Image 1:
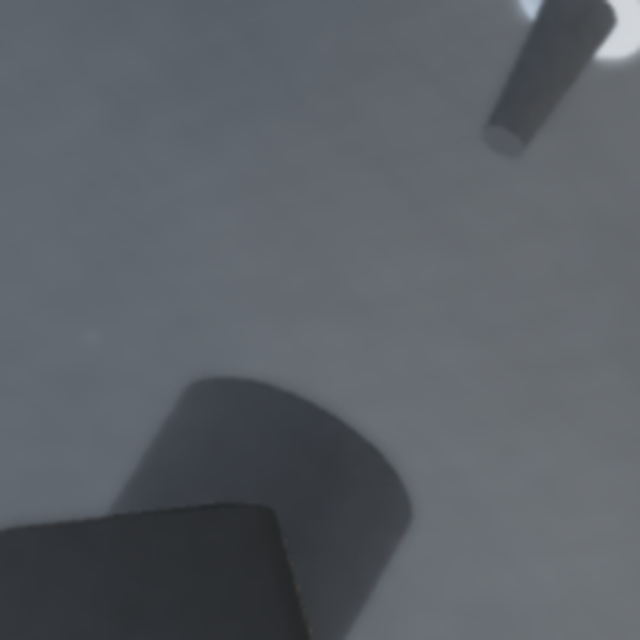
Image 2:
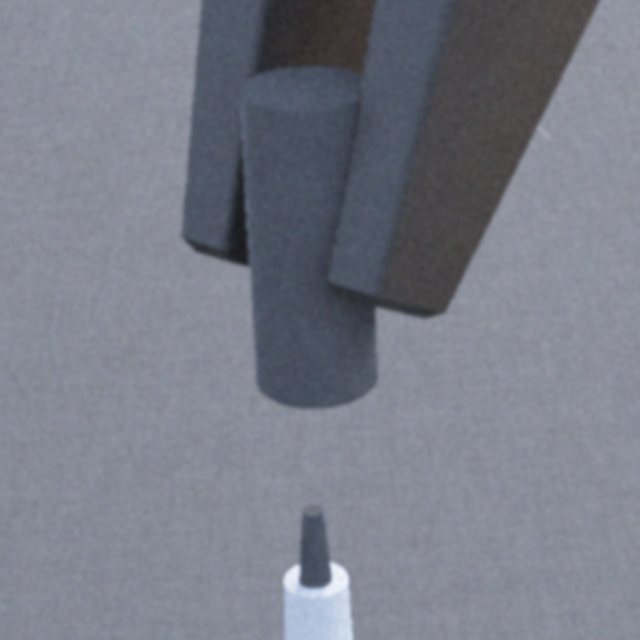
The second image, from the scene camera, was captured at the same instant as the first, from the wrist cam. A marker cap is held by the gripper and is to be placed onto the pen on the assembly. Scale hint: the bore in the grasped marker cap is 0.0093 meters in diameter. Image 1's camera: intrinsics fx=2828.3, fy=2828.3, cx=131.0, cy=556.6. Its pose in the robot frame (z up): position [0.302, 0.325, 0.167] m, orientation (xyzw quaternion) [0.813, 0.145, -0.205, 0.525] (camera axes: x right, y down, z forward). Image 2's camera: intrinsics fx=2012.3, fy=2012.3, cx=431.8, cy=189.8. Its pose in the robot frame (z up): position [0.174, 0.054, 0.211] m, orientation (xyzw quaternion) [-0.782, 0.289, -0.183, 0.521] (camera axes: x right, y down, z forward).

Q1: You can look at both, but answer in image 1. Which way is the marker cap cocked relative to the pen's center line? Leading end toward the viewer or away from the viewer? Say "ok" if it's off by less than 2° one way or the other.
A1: ok

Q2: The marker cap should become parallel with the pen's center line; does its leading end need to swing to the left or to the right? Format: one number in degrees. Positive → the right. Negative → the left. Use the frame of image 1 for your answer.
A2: 0

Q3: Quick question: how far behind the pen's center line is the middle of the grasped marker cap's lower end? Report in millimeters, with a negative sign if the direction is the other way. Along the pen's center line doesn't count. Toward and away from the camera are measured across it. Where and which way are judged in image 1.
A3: 4.0
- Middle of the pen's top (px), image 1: (502, 142)
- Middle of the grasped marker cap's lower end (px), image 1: (296, 456)
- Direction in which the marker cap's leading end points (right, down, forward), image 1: [0.49, -0.79, 0.37]
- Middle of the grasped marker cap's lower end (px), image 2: (317, 380)
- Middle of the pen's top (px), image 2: (312, 510)
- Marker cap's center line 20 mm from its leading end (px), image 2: (309, 204)
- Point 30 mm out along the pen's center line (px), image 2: (301, 262)
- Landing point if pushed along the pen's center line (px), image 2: (323, 529)
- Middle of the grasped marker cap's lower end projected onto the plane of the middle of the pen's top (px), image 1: (465, 172)

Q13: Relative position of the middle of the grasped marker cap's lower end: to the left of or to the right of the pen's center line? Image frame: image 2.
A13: Right

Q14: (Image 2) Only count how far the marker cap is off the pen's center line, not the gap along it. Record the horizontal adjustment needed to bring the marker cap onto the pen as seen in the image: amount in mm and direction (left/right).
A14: 1.1 mm left
